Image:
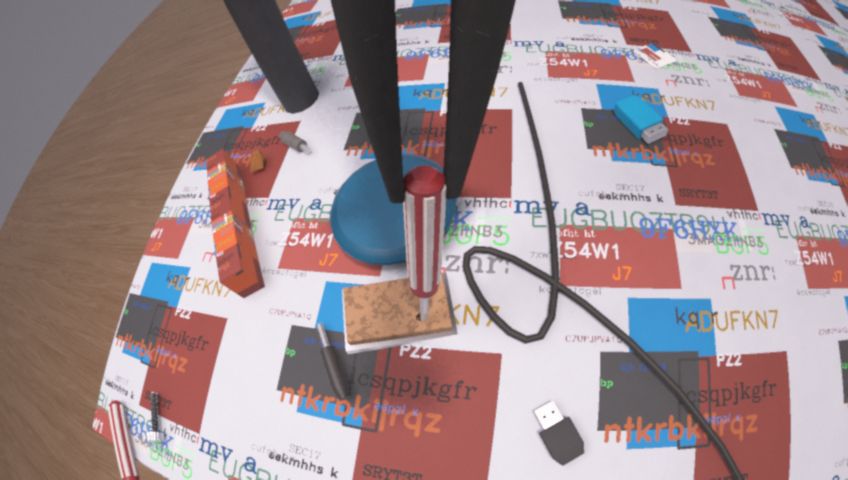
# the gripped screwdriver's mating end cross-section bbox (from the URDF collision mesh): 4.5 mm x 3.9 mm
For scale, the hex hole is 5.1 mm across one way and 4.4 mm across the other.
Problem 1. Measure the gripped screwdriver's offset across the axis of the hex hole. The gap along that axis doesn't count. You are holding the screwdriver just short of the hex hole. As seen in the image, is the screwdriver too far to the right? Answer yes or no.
Yes

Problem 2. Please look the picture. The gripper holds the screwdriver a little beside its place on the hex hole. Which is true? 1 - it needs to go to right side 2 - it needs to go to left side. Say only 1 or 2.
2

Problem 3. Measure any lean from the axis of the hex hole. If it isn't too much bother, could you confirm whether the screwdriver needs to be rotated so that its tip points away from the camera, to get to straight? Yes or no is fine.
Yes

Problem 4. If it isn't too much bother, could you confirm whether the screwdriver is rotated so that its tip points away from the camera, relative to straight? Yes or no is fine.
No

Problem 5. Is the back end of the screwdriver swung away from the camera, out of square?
Yes

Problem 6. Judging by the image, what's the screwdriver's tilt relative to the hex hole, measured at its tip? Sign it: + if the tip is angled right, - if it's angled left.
-6.4°

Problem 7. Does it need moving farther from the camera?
Yes.
